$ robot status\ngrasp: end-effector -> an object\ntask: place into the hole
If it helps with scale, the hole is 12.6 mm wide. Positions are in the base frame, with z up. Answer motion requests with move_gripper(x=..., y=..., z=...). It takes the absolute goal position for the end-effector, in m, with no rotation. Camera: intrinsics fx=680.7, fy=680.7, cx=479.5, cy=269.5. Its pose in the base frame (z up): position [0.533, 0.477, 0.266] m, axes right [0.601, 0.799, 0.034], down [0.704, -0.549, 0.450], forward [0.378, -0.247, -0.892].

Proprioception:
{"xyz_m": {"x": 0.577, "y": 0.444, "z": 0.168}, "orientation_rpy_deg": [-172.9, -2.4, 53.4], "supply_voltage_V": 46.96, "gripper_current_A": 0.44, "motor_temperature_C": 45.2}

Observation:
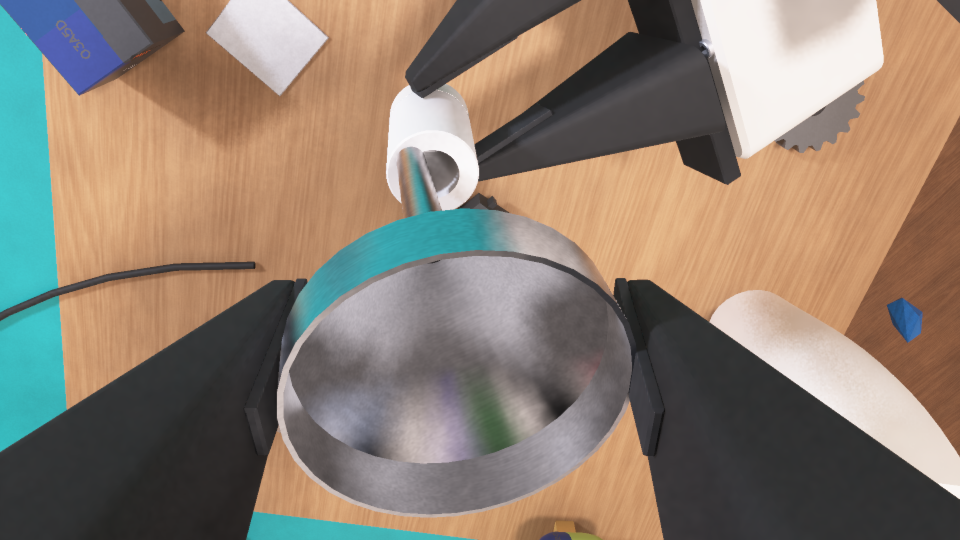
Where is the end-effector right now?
{"x": 0.577, "y": 0.444, "z": 0.168}
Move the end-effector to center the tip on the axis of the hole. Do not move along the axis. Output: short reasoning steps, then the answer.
Now at {"x": 0.577, "y": 0.444, "z": 0.168}
Move by {"x": 0.007, "y": 0.001, "z": -0.001}
x: 0.577 + 0.007 = 0.584
y: 0.444 + 0.001 = 0.445
z: 0.168 - 0.001 = 0.167
Final answer: move_gripper(x=0.584, y=0.445, z=0.167)
